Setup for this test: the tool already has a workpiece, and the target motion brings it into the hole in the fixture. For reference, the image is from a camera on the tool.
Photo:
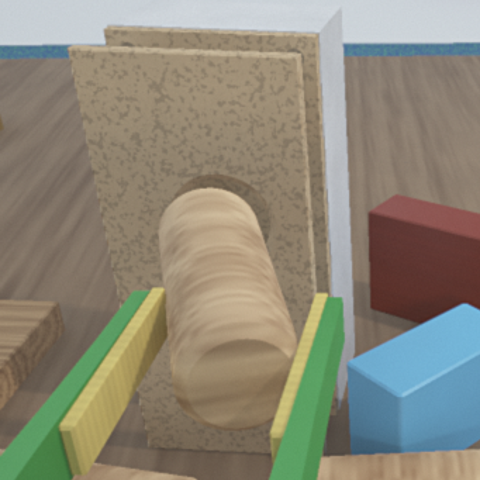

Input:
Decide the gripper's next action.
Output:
Swing the workpiece's rear end 22° left, pivoting on its tip. Move the workpiece 4 mm left and 9 mm down in the image. Then slide it straight in.
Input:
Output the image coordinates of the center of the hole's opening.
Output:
[223, 224]
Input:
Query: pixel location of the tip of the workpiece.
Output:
[208, 230]
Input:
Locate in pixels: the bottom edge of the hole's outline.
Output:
[229, 265]
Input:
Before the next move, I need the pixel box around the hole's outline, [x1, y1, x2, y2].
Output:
[177, 181, 268, 265]
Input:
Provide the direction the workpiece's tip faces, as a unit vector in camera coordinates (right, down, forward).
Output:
[-0.32, -0.49, 0.81]
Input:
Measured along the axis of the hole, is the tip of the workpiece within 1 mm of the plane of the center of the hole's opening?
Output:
No
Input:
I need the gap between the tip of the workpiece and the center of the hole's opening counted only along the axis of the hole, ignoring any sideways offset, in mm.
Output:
22
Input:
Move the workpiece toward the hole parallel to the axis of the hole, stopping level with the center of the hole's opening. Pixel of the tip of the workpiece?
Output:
[234, 193]
